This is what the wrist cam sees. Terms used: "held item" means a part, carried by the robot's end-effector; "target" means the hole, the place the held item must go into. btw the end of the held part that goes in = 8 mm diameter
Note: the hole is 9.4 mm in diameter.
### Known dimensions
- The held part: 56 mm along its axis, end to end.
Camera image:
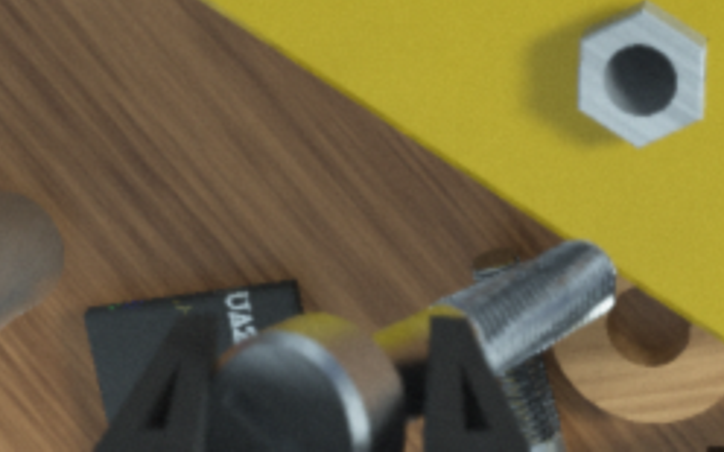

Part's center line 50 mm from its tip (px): (315, 418)

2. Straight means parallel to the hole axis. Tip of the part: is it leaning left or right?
Right.
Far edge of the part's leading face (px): (570, 314)

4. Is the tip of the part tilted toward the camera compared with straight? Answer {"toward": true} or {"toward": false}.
{"toward": false}

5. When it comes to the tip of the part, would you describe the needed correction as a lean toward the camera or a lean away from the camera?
Toward
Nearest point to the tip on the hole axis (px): (585, 253)

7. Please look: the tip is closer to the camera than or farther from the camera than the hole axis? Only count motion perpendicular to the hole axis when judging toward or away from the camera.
Farther
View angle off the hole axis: 21.1°
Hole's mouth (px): (640, 80)
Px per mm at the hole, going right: 8.0
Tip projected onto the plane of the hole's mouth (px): (638, 101)
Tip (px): (583, 278)
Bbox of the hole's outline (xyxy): [603, 44, 677, 116]
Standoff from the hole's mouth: 49.3 mm
